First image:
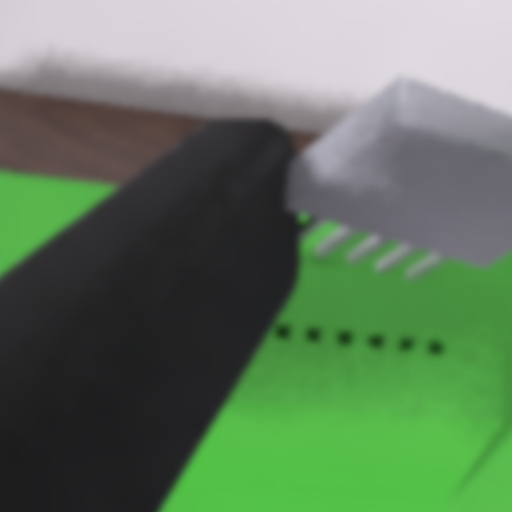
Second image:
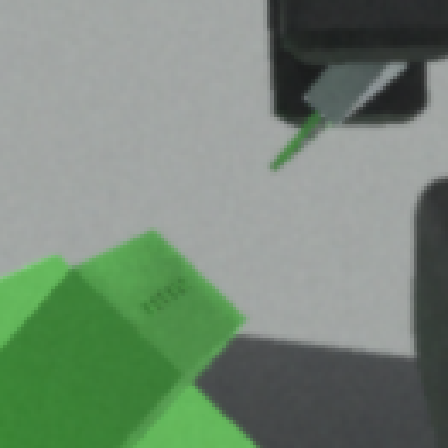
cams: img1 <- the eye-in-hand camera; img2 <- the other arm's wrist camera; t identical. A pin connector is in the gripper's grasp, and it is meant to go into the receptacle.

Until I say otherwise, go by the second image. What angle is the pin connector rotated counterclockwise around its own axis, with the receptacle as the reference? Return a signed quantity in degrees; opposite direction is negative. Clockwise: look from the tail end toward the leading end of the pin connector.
0
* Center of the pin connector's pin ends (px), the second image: (303, 143)
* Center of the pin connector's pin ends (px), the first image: (335, 255)
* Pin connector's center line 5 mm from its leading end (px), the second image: (336, 104)
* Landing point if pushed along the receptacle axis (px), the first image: (305, 336)
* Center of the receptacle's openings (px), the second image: (167, 295)
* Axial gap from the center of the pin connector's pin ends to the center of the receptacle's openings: 16.8 mm
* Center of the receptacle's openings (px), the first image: (360, 339)
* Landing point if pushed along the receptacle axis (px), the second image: (177, 284)
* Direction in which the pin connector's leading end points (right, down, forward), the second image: [-0.58, 0.70, 0.42]
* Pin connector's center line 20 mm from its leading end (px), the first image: (483, 151)
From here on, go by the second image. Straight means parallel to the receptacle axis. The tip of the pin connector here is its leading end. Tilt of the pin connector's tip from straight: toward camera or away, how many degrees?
Away, 21°
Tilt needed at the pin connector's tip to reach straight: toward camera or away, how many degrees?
Toward, 21°
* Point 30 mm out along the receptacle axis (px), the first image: (430, 182)
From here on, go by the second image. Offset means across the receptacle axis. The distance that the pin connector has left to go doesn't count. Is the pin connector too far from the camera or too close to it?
Too far from the camera, by 4.5 mm.
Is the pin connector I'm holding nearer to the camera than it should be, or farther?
It's farther than it should be.
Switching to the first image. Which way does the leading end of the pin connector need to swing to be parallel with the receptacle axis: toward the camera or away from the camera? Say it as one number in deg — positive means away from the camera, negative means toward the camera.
+6
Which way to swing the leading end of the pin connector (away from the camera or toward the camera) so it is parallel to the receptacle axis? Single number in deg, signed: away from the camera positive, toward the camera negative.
+6
